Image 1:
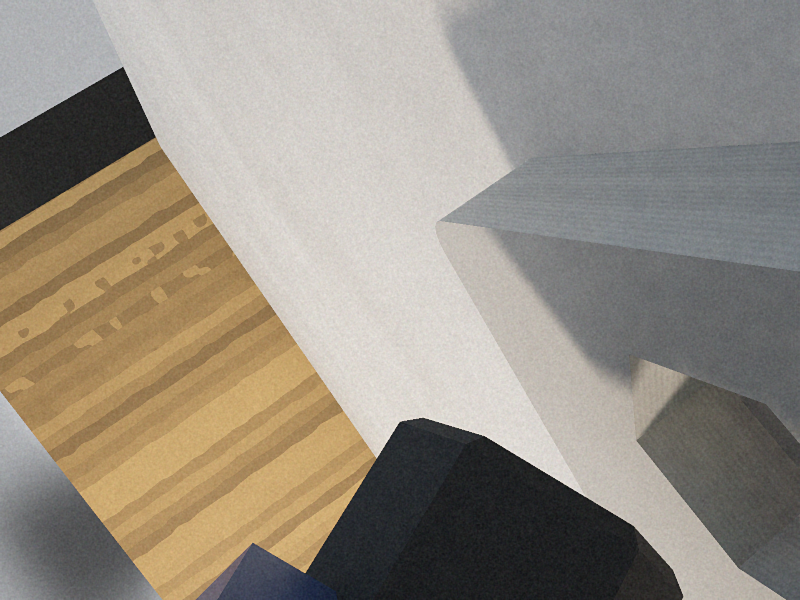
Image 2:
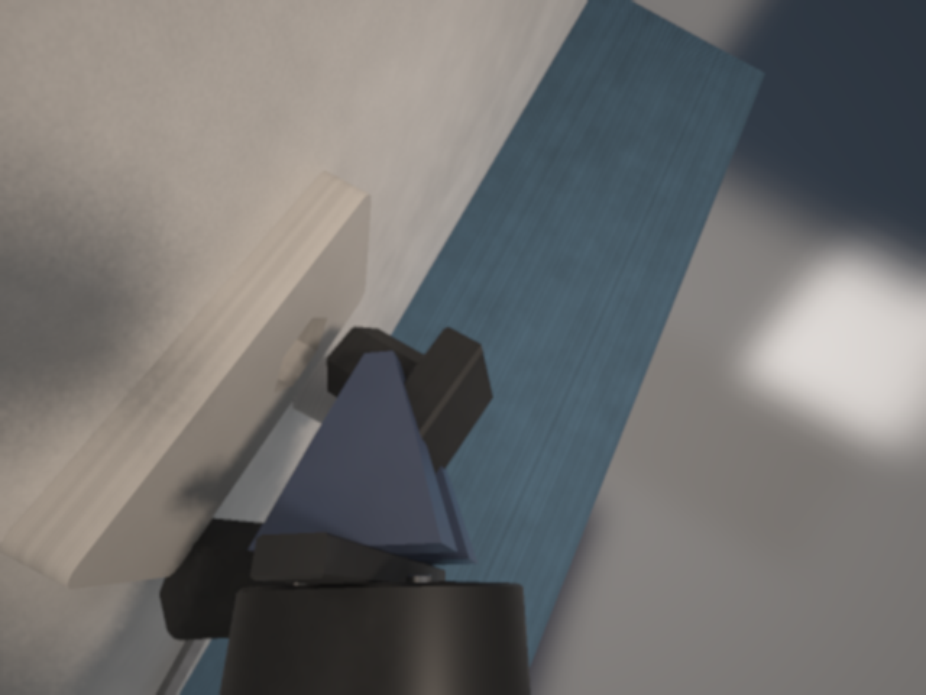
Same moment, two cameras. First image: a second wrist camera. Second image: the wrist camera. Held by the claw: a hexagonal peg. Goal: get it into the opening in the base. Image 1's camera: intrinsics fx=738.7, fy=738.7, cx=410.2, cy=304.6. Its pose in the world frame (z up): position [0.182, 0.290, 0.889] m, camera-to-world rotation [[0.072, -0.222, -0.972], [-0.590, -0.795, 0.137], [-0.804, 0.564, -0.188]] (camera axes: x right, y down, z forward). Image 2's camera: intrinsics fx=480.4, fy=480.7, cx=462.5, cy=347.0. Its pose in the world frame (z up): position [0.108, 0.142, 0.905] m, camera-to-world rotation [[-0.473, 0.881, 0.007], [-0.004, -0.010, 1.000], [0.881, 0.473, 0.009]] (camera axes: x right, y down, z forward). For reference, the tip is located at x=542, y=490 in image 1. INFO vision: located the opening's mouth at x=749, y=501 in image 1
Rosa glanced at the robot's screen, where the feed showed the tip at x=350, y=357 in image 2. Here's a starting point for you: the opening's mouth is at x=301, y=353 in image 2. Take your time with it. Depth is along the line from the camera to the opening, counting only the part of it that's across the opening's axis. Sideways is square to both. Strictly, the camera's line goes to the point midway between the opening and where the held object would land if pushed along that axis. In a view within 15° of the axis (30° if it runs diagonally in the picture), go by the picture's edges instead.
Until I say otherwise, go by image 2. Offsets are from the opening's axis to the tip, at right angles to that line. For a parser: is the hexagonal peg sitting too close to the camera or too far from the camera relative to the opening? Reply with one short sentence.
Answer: It is too far from the camera.

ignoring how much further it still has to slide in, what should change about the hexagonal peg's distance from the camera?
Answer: make it closer

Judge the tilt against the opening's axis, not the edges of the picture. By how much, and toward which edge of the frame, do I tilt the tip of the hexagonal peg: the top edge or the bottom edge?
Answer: 4° toward the bottom edge

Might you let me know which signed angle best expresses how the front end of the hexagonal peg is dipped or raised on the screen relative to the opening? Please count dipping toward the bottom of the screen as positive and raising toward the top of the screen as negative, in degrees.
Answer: -4°

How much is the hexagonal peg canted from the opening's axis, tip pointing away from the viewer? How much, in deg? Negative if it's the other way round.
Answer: 21

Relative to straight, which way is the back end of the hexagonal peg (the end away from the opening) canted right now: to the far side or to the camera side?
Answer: Camera side

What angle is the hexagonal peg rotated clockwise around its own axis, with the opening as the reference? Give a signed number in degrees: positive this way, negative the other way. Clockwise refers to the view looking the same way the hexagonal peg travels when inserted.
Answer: -6

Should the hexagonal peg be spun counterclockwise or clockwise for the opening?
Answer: Clockwise

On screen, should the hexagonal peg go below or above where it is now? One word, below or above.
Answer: below
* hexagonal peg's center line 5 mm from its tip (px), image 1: x=509, y=551
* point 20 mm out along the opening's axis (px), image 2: x=366, y=388
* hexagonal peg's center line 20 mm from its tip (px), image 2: x=403, y=390
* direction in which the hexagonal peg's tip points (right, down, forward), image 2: [-0.82, -0.45, 0.36]
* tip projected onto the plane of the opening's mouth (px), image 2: x=318, y=340
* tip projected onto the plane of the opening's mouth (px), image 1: x=647, y=407
